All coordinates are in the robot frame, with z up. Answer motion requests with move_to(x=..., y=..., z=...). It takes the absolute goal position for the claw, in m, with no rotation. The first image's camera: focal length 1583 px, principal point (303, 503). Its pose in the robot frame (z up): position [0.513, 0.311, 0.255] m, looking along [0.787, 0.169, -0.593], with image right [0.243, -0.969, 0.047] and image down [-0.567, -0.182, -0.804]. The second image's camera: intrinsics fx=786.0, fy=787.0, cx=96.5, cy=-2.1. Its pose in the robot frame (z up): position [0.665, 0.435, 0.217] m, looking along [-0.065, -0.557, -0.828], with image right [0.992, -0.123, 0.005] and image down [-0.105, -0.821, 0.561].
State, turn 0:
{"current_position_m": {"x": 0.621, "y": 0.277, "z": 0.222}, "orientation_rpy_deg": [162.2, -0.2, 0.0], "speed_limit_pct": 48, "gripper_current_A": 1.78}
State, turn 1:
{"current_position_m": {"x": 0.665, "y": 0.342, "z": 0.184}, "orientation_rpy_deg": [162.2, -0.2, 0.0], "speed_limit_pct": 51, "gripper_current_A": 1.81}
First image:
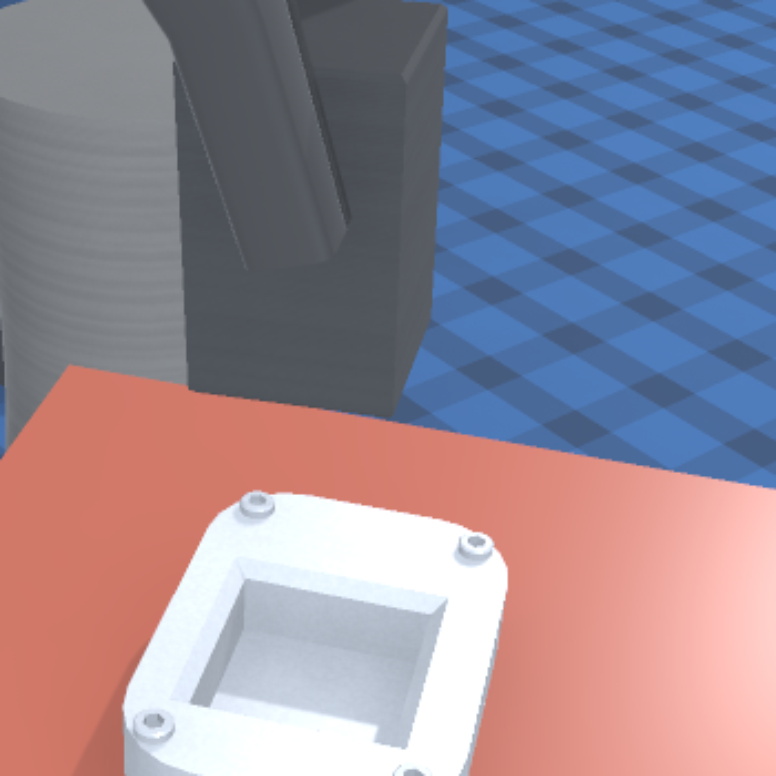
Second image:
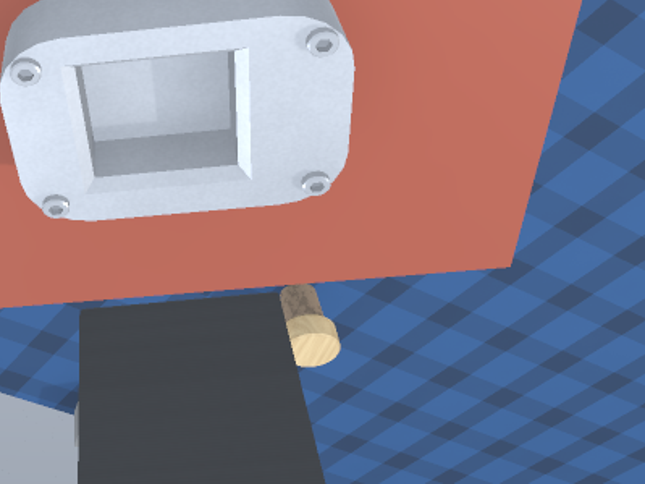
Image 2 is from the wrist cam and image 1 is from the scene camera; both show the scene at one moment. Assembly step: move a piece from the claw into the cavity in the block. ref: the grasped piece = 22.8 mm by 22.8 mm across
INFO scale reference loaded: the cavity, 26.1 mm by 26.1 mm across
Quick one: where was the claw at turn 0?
{"x": 0.621, "y": 0.277, "z": 0.222}

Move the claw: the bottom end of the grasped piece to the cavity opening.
move_to(x=0.665, y=0.340, z=0.141)

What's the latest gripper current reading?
1.81 A

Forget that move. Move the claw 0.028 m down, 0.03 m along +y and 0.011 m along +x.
move_to(x=0.676, y=0.372, z=0.156)
